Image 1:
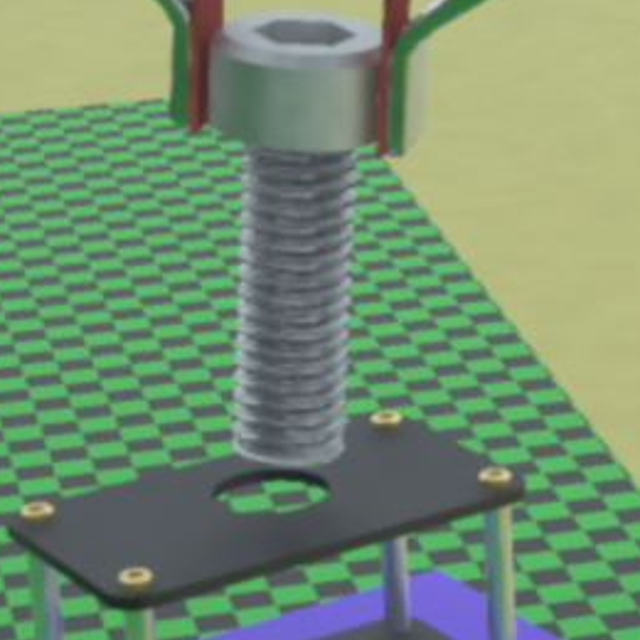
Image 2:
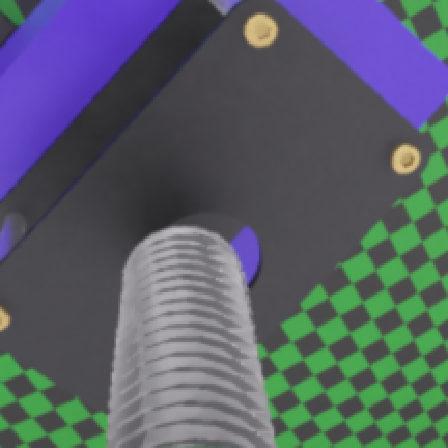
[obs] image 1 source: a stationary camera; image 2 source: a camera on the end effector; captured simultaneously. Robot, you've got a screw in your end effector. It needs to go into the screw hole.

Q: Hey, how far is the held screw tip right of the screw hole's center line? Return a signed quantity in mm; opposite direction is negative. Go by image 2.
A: -4.1

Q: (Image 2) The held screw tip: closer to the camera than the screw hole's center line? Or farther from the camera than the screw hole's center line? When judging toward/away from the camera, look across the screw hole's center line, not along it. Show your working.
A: Image 2: tip at (184, 275), screw hole at (205, 264)
Image 1: tip at (288, 448), screw hole at (270, 490)
Let g be the gap along the axis, d the offset away from image 2's camera, and s the offset to the right in image 2
s ≈ -4.1 mm
In image 2 it looks 0.8 mm out along the axis: 0.49 g + 0.87 d + 0.03 s = 0.8
In image 1 it looks 7.0 mm out along the axis: 0.93 g + 0.37 d + 0.04 s = 7.0
Solving: g = 9.4 mm, d = -4.2 mm
=> closer

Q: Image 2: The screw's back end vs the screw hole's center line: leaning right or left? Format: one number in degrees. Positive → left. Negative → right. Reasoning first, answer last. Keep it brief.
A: Tip at (184, 275)
30 mm back along its center line: (188, 383)
If it were straight, that would be at (211, 381)
The difference has a component of 23.1 px left
At about 7.67 px/mm, that's 23.1 / 7.67 = 3.0 mm
Its back end leans asin(3.0 / 30) = 6° that way, so its tip points right
=> +6
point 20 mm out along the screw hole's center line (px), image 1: (263, 384)
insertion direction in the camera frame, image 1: [0.02, 0.93, 0.36]
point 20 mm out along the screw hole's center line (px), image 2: (223, 322)
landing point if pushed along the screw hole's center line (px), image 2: (177, 250)
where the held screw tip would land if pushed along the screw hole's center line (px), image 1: (291, 498)
